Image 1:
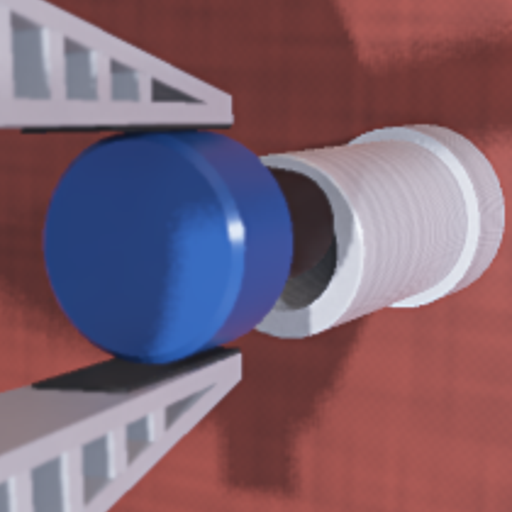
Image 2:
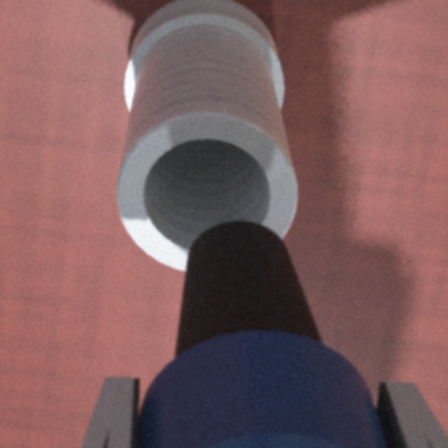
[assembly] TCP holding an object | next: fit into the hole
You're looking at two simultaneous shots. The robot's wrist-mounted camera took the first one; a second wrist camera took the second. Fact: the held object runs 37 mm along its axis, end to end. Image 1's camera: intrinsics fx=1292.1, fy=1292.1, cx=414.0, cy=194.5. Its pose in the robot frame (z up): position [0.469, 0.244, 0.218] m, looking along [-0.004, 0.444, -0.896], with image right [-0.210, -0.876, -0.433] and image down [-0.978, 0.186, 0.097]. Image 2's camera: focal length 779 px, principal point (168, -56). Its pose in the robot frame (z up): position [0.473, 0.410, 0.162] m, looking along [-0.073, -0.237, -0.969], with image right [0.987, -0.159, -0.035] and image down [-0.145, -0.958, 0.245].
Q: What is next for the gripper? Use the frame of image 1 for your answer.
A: Tilt the object's rear end 5° further from the camera, pivoting on its tip. Move the object 3.3 mm toward the bottom of the picture and 6.5 mm further from the camera. Then slide it straight in.
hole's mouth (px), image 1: (280, 247)
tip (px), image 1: (286, 222)
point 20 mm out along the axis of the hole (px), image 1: (200, 267)
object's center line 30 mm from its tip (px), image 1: (170, 242)
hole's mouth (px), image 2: (206, 196)
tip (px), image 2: (237, 263)
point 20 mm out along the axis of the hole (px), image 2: (208, 287)
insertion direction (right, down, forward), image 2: [0.04, -0.25, 0.97]
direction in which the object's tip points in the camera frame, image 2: [0.00, -0.33, 0.94]
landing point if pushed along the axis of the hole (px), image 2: (235, 231)
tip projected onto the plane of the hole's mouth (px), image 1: (313, 216)
